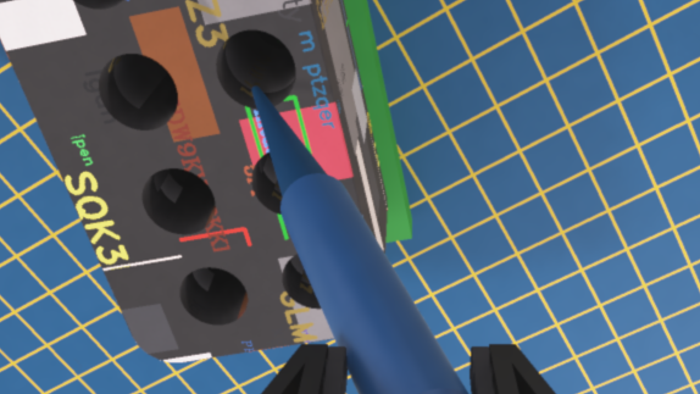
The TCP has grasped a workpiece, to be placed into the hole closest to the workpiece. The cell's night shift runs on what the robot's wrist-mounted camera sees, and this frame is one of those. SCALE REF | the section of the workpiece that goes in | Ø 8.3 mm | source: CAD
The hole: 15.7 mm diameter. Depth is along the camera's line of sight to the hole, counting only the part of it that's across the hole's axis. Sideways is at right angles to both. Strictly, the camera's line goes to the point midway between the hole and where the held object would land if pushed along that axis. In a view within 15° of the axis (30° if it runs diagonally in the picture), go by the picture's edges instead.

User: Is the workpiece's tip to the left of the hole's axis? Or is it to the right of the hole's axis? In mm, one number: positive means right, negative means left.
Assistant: 1.6
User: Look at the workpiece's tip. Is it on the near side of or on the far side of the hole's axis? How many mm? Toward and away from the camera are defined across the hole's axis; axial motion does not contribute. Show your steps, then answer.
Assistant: Tip at [256, 90], hole at [256, 70]
Gap along the axis ≈ 5.1 mm
Pushed straight in, it lands at [259, 81]
Its miss has a component of 8.2 px to the far side
Scale that way ≈ 4.83 px/mm
Offset = 8.2 / 4.83 = 1.7 mm
Answer: 1.7 mm to the far side
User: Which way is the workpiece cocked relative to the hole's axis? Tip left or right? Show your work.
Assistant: Tip at [256, 90]
50 mm back along its center line: [314, 203]
If it were straight, that would be at [203, 201]
The difference has a component of 99.7 px right
At about 7.03 px/mm, that's 99.7 / 7.03 = 14.2 mm
Its tail end leans asin(14.2 / 50) = 16° that way, so its tip points left
Answer: left
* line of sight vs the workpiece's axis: 21 degrees
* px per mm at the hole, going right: 5.3
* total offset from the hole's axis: 2.3 mm
